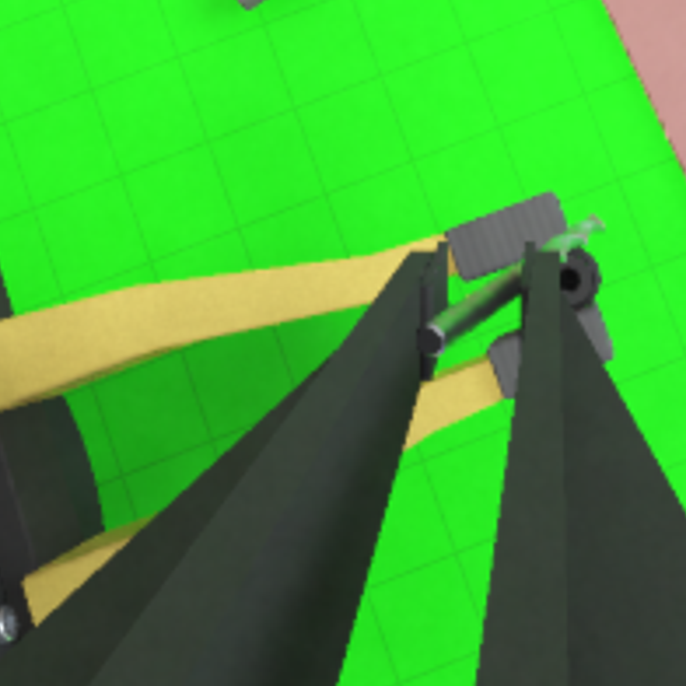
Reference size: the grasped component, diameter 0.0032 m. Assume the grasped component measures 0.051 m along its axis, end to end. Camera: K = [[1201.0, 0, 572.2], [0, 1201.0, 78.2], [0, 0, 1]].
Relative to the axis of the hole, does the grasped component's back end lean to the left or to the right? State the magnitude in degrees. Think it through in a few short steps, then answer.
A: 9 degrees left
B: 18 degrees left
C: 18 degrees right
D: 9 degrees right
Leading end at [597, 223]
50 mm back along its center line: [431, 339]
If it were straight, that would be at [603, 211]
The difference has a component of 172.8 px to the left
At about 11.12 px/mm, that's 172.8 / 11.12 = 15.5 mm
Its back end leans asin(15.5 / 50) = 18° that way, so its leading end points to the right
Final answer: B
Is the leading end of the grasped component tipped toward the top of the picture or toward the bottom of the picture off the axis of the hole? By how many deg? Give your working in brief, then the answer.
Leading end at [597, 223]
50 mm back along its center line: [431, 339]
If it were straight, that would be at [603, 211]
The difference has a component of 129.3 px toward the bottom of the picture
At about 11.27 px/mm, that's 129.3 / 11.27 = 11.5 mm
Its back end leans asin(11.5 / 50) = 13° that way, so its leading end points toward the top of the picture
Final answer: up, 13 degrees
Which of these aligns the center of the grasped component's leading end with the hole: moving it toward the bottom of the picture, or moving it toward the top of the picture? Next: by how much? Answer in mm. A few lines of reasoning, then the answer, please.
Leading end at [597, 223], hole at [567, 280]
Gap along the axis ≈ 11.0 mm
Pushed straight in, it lands at [596, 224]
Its miss has a component of 55.9 px toward the top of the picture
Scale that way ≈ 7.28 px/mm
Offset = 55.9 / 7.28 = 7.7 mm
Final answer: down, 7.7 mm
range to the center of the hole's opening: 16.9 cm
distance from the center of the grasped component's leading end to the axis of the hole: 8.7 mm
